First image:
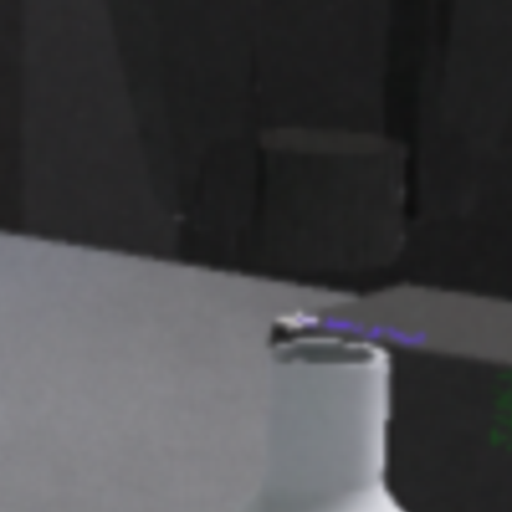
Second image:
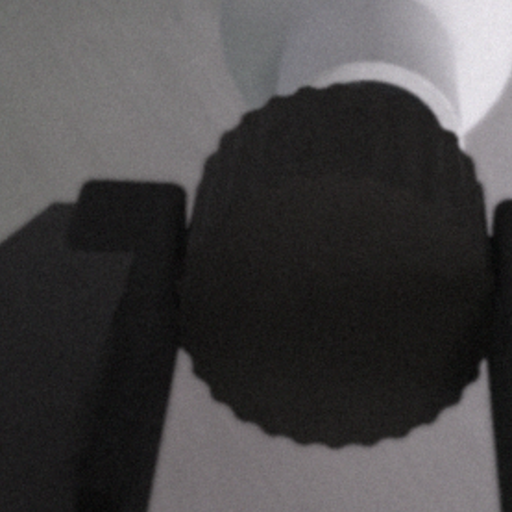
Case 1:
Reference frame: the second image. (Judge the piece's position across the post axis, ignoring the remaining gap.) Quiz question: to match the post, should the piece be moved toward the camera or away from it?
Away from it

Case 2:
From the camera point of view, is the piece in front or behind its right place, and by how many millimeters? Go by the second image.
In front, 1 mm

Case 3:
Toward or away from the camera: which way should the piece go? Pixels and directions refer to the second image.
Away from the camera

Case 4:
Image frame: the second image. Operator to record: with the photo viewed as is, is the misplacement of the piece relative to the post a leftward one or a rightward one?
Leftward
